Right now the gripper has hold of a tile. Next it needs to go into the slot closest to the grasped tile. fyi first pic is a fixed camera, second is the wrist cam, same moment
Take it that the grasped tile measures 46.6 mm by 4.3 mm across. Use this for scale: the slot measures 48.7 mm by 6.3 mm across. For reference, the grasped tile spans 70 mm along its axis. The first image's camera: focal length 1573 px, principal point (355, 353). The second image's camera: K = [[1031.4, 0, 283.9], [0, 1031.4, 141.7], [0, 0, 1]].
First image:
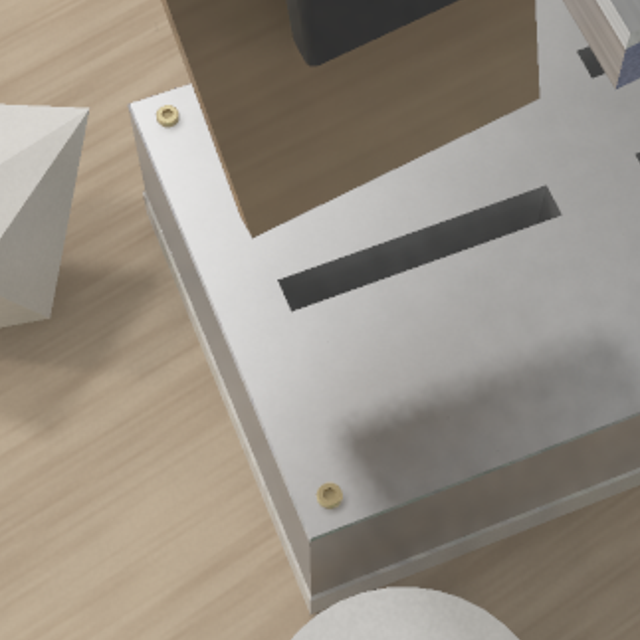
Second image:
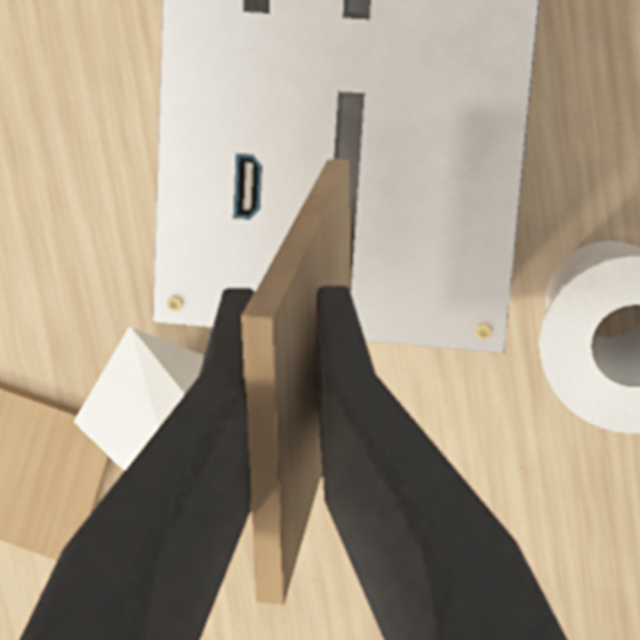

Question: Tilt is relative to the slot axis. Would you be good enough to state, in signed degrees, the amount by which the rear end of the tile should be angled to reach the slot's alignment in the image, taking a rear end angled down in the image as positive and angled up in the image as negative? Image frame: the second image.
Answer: -7°

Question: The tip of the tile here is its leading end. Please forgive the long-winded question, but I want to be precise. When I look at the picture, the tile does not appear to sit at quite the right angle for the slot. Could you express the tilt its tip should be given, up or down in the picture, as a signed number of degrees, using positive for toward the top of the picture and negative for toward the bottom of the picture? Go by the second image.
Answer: -7°

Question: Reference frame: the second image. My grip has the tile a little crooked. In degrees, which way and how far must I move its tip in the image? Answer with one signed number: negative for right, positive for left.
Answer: 6°

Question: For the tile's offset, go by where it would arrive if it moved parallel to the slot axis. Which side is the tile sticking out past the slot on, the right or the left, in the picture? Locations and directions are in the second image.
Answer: right

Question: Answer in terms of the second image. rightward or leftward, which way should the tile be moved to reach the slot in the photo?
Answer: leftward

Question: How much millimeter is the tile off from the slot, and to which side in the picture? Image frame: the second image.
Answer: 1.0 mm to the right

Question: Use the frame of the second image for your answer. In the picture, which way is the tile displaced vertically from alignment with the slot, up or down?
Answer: Down

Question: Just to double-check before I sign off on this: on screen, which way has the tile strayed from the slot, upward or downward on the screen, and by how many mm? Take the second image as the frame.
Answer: Downward, 7.4 mm

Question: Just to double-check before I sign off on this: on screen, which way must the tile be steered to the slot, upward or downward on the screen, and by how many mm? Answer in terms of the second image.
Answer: Upward, 7.4 mm

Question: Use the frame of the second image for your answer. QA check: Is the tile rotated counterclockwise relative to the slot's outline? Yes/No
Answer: Yes
